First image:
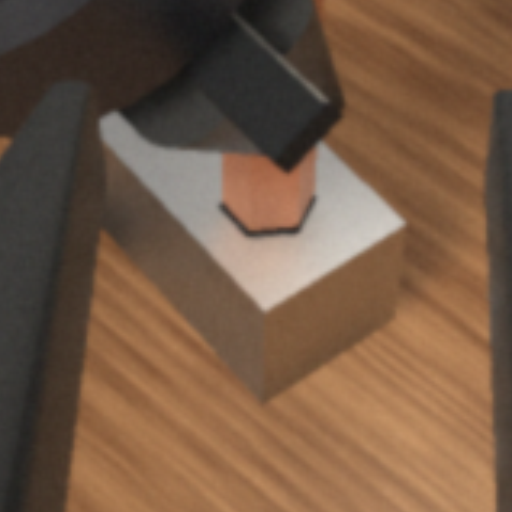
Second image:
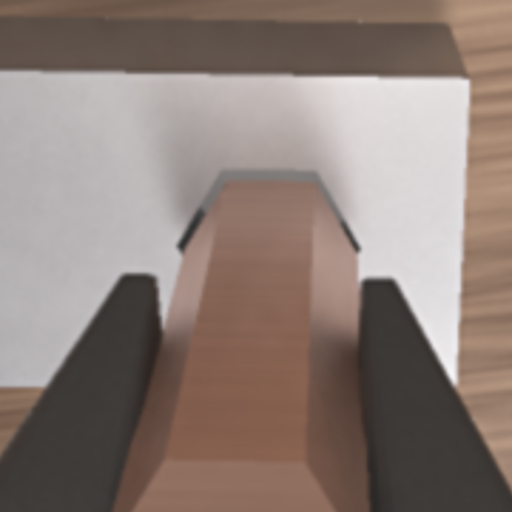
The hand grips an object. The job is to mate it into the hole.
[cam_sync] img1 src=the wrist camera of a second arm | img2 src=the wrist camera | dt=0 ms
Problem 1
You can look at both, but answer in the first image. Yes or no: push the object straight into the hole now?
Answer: Yes. It's lined up and straight, so slide it straight in.
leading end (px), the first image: [268, 196]
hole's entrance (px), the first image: [267, 202]
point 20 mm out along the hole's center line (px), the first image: [269, 129]
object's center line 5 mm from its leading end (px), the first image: [269, 179]
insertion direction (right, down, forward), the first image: [-0.05, 0.67, 0.74]
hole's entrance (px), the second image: [268, 247]
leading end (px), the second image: [270, 253]
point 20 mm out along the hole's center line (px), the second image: [260, 318]
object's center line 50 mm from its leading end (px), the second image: [244, 483]
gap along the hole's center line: 2 mm
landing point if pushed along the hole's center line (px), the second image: [271, 247]
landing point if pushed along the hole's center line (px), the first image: [268, 203]
